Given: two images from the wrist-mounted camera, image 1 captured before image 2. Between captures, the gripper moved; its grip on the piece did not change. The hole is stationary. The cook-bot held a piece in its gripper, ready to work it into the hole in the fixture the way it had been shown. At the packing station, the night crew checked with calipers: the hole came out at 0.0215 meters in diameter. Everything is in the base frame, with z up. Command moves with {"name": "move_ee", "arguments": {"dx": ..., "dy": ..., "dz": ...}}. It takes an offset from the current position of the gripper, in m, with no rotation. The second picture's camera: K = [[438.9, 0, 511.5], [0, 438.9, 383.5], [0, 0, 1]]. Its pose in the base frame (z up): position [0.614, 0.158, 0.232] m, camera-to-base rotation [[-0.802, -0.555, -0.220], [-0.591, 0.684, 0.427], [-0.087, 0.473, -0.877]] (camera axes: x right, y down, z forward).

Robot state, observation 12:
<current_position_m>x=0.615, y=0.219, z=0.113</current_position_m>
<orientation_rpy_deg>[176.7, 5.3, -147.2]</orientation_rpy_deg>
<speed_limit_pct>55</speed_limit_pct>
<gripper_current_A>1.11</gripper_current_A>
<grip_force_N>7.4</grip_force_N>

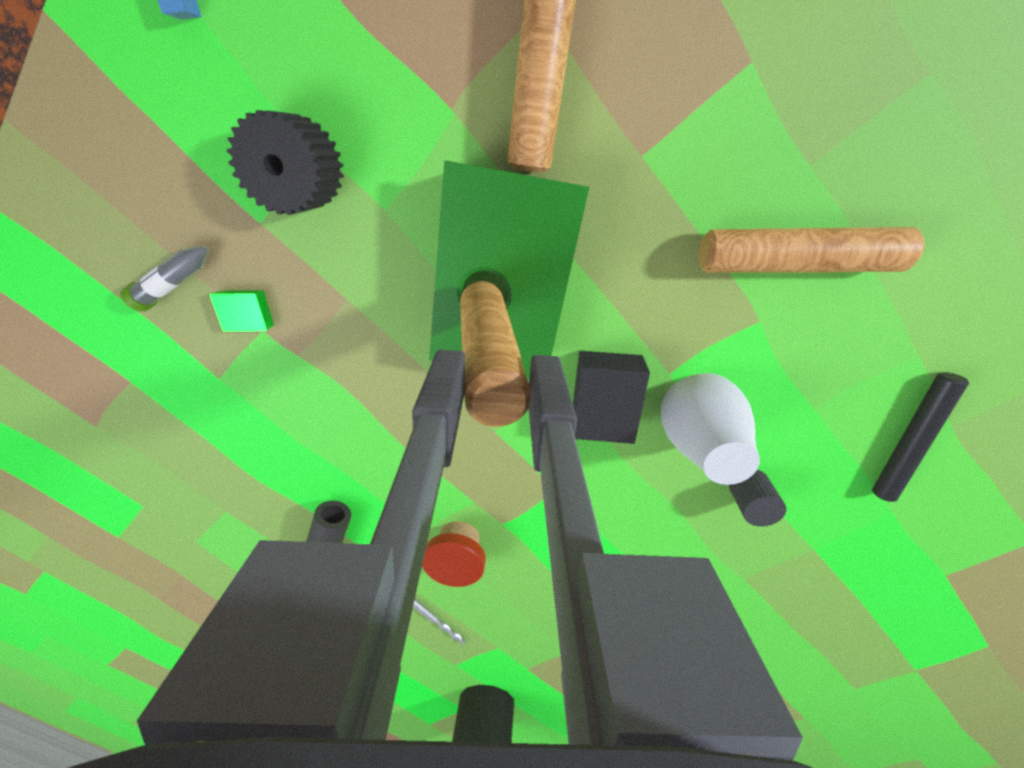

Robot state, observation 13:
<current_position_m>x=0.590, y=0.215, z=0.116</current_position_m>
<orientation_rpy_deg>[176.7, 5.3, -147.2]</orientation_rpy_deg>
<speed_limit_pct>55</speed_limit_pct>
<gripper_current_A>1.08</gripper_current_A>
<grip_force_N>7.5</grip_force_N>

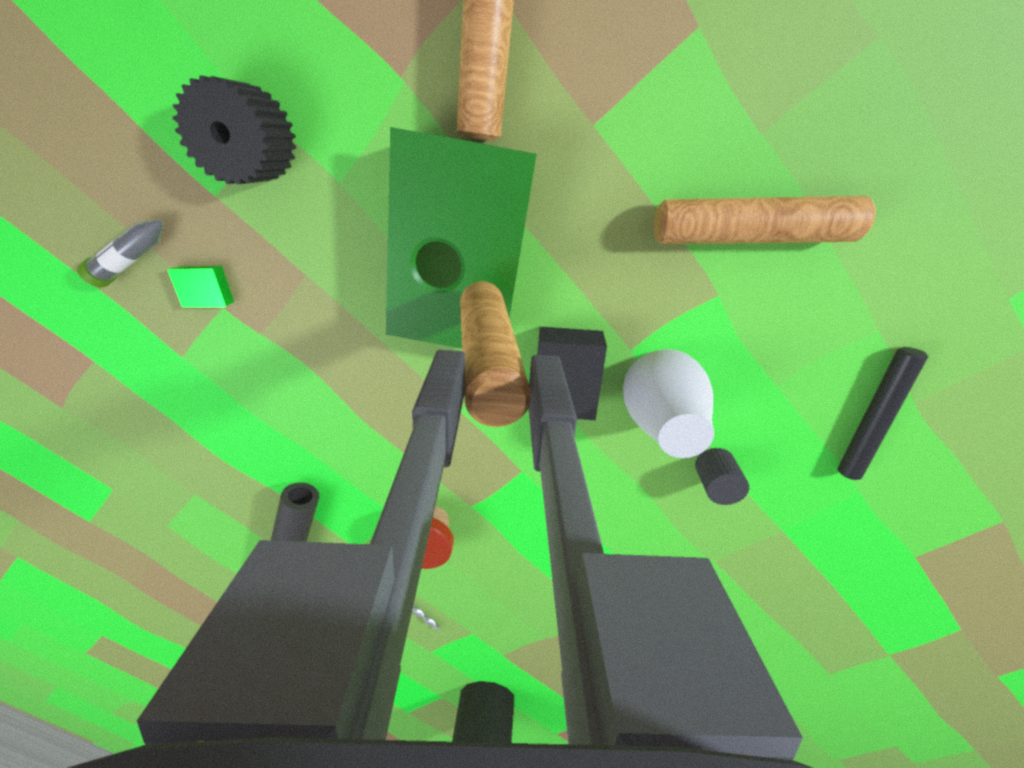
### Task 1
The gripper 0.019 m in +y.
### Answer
{"name": "move_ee", "arguments": {"dx": 0.000, "dy": 0.019, "dz": 0.000}}

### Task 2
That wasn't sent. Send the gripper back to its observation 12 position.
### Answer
{"name": "move_ee", "arguments": {"dx": 0.025, "dy": 0.004, "dz": -0.003}}
